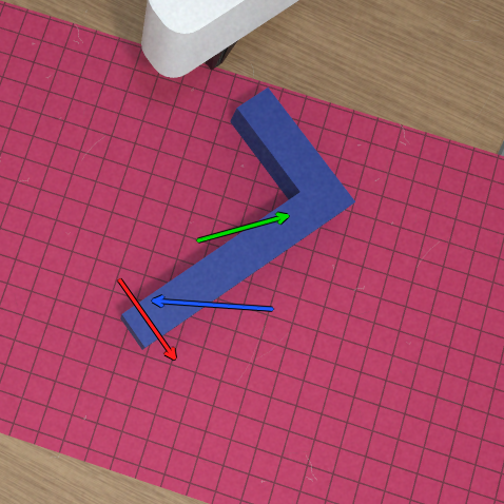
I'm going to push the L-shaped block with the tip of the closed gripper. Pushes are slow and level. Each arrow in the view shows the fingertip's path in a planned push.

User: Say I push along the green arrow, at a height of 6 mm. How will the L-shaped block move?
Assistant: It slides along with almost no turn.
